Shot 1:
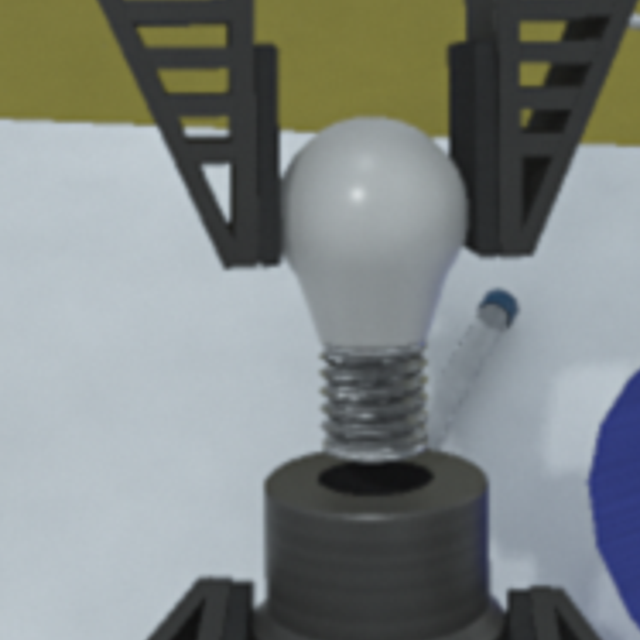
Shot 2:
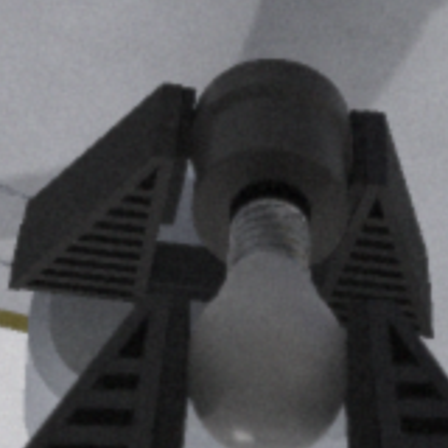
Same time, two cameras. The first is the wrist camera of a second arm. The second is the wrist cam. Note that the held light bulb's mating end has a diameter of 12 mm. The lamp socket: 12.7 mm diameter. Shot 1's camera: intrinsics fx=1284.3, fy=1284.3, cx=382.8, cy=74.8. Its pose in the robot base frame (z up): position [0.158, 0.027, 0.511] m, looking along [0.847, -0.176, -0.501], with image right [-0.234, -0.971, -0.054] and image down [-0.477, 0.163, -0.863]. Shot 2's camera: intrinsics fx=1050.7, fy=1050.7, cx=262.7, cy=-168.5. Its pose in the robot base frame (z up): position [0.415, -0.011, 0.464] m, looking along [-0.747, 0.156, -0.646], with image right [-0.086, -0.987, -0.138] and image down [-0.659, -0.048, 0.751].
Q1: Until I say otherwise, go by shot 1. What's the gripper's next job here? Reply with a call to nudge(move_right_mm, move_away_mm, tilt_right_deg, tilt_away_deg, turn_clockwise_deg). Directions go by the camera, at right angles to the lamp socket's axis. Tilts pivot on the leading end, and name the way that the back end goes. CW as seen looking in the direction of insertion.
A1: nudge(0.0, 0.0, 0, 0, 0)

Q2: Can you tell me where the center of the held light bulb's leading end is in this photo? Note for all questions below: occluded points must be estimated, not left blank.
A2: (375, 446)

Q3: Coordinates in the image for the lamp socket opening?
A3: (375, 476)

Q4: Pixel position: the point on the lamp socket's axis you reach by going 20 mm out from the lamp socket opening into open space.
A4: (372, 292)

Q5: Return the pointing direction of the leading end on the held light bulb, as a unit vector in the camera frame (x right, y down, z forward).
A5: [0.02, 1.00, 0.01]

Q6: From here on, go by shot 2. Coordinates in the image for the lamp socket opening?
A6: (270, 213)

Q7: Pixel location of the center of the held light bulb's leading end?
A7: (269, 228)

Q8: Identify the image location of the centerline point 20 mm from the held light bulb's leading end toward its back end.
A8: (267, 333)

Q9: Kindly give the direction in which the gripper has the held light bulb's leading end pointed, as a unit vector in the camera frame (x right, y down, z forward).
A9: [0.02, -0.34, 0.94]

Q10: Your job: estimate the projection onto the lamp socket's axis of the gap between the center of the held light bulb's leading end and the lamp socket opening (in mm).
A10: 3.3 mm

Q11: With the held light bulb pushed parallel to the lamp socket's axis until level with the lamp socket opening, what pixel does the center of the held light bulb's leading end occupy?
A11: (270, 213)

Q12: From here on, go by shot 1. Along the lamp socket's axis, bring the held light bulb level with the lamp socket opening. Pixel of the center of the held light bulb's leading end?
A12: (375, 476)
